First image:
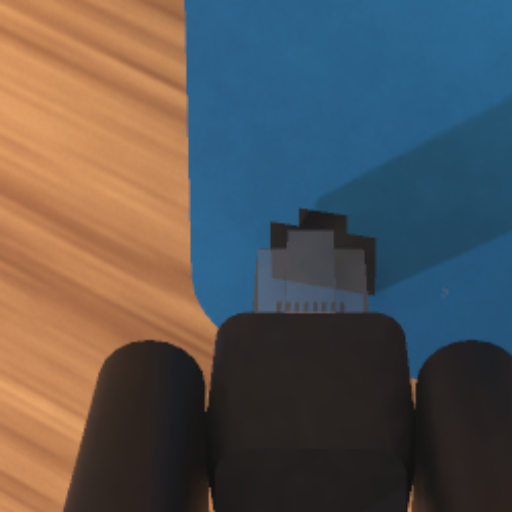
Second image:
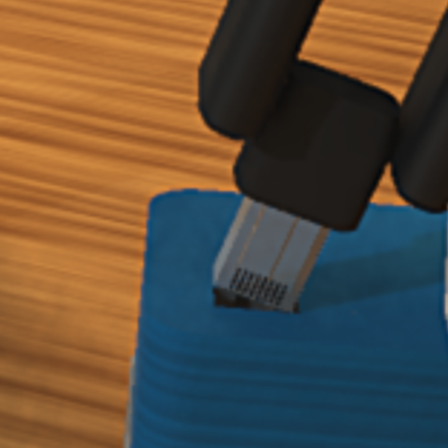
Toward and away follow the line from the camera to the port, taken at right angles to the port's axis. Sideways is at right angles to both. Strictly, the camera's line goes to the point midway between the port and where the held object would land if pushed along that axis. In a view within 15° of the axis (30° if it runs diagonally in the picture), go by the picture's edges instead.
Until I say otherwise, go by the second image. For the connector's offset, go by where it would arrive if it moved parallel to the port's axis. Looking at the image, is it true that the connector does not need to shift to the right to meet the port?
No
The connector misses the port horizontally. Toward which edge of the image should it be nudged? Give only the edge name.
right
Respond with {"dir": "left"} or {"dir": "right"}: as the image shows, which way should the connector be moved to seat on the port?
{"dir": "right"}
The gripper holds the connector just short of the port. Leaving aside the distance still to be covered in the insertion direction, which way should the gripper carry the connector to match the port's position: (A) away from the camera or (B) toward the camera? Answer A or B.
A
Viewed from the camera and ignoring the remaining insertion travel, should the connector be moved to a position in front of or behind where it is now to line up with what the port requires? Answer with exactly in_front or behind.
behind
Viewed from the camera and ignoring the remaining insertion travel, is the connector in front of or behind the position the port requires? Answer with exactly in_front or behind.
in_front
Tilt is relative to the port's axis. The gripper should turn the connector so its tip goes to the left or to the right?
So the tip goes to the right.
